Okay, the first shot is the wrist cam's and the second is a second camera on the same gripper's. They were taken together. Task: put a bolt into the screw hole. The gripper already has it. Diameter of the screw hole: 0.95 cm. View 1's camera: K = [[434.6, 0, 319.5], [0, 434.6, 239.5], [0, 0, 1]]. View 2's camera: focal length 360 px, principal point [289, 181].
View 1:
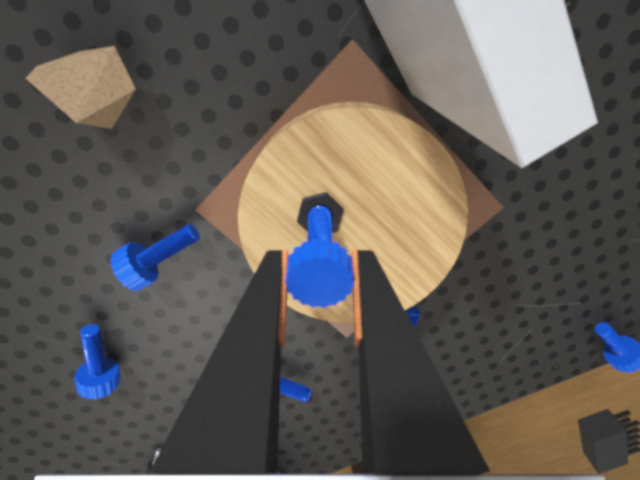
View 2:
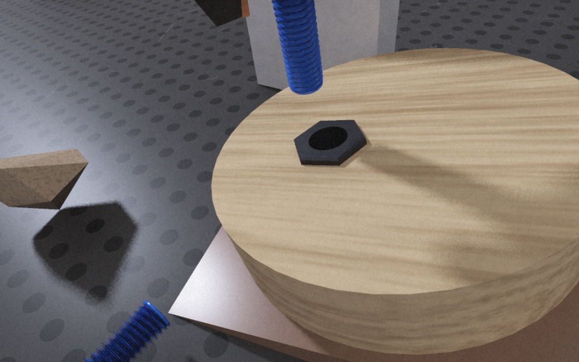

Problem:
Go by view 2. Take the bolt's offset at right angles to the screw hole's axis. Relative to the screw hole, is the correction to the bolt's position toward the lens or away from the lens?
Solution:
Toward the lens
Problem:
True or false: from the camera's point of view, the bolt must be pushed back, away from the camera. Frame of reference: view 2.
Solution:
False
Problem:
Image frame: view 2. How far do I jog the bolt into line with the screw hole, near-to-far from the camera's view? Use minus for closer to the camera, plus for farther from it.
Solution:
-5 mm
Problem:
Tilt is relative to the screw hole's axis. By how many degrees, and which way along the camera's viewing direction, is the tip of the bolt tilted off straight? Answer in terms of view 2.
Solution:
13° away from the camera
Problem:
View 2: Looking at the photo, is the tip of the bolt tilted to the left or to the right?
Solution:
To the left.
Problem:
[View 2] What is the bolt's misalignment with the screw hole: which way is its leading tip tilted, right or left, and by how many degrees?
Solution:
Left, 5 degrees
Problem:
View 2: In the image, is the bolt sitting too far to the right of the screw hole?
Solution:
No
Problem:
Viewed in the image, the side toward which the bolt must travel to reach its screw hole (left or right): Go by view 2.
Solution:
Right
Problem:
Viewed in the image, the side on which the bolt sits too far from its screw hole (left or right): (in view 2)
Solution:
Left
